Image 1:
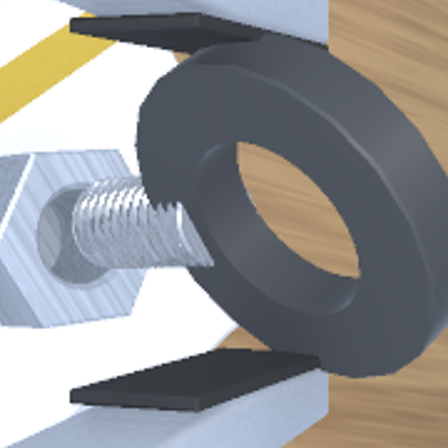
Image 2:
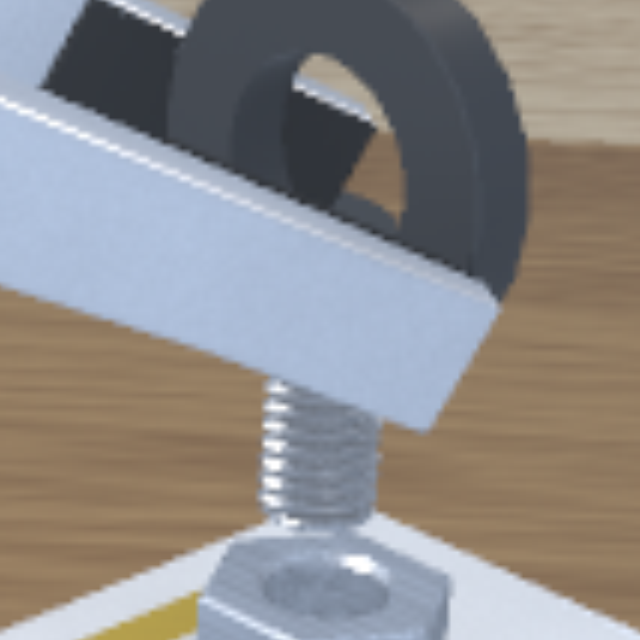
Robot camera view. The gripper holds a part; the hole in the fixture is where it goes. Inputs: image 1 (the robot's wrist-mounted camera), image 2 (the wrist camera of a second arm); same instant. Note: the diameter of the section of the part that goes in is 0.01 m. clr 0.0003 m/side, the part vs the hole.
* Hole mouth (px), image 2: (326, 584)
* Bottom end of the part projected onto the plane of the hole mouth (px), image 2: (311, 578)
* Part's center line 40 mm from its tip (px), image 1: (371, 208)
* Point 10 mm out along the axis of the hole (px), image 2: (335, 474)
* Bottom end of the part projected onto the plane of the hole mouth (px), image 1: (76, 225)
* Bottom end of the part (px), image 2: (316, 508)
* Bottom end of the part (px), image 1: (108, 223)
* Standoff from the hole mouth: 6 mm
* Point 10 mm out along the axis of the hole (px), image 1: (136, 234)
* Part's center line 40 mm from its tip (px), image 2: (349, 41)
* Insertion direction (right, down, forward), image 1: [-0.71, 0.05, 0.70]
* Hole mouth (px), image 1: (84, 236)
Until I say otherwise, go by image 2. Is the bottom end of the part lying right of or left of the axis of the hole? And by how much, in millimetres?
Left, 1 mm
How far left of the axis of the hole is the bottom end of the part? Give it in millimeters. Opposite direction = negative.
1
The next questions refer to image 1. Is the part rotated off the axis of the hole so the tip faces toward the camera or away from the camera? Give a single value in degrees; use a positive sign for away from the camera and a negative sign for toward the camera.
0.0
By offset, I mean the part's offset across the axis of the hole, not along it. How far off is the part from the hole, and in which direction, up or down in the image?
1 mm up
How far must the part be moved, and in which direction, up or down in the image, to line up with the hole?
1 mm down
